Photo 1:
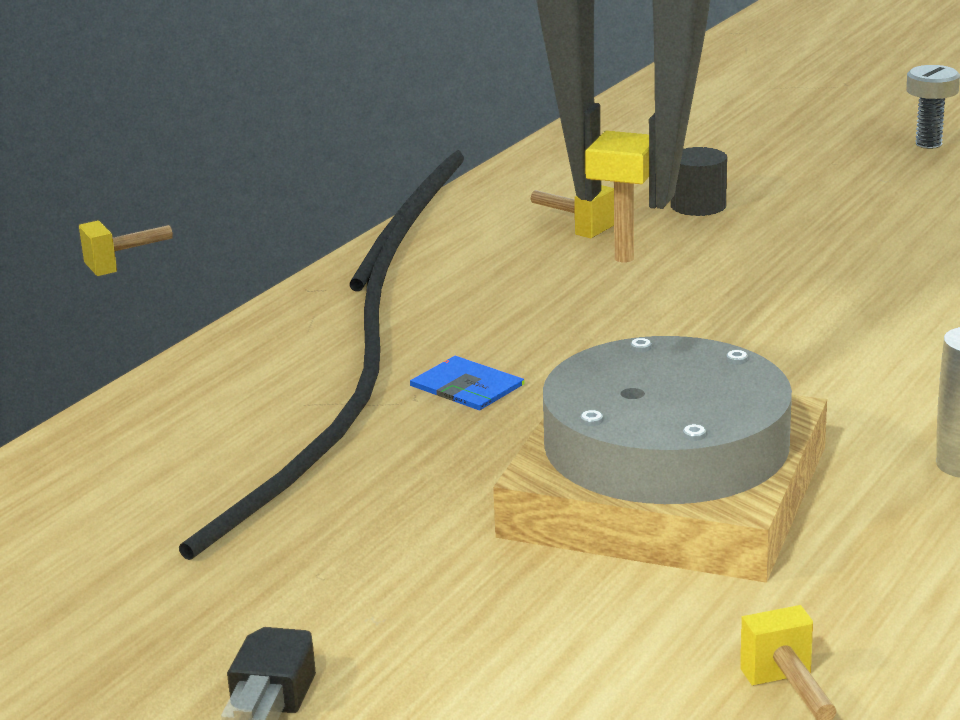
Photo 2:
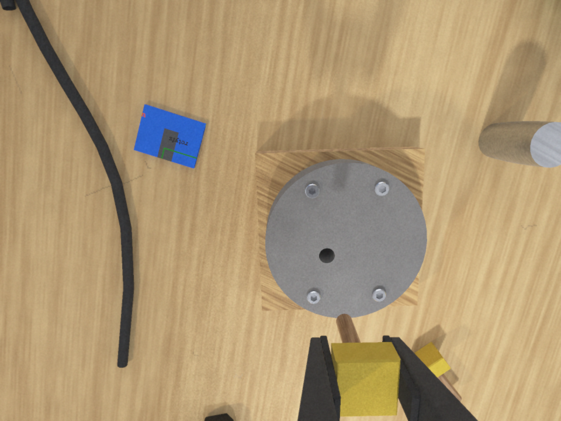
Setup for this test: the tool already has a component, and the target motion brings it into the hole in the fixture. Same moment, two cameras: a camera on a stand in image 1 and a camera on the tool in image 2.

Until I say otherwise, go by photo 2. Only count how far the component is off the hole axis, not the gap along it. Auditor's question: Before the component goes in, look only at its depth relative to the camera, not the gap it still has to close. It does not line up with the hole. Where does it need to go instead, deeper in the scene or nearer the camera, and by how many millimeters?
Nearer the camera, 6.8 mm
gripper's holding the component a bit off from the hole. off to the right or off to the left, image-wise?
to the left
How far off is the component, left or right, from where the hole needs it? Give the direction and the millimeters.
2.3 mm left
